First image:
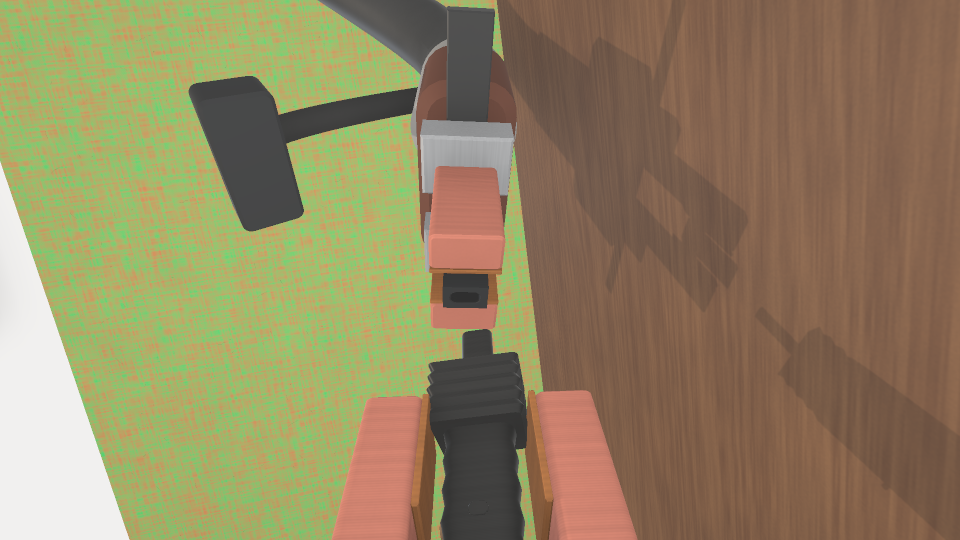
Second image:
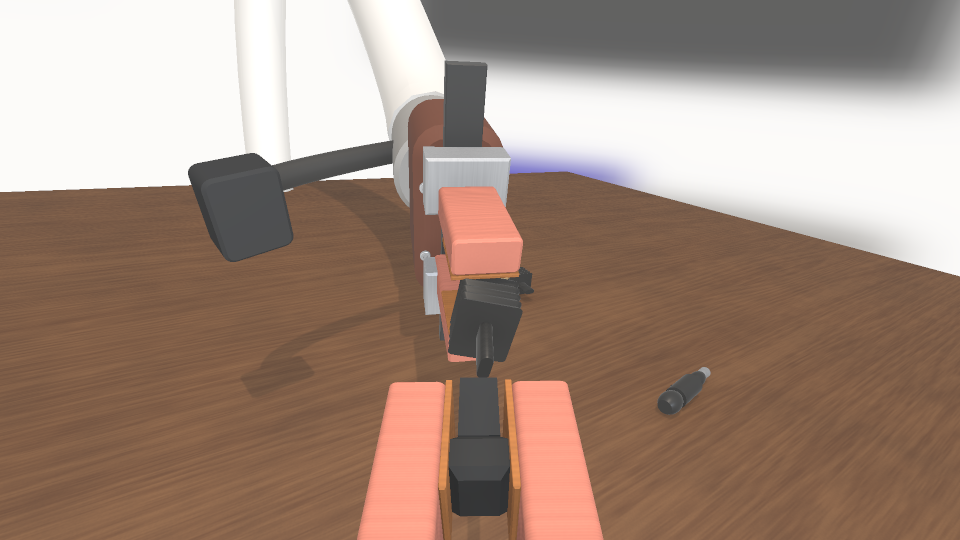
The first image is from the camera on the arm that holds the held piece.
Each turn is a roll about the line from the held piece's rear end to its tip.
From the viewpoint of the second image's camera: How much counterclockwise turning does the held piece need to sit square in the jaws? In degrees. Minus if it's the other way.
9
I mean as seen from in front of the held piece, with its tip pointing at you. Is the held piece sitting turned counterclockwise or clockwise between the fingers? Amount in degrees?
9 deg clockwise
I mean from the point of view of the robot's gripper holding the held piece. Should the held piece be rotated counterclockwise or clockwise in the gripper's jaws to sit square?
Clockwise
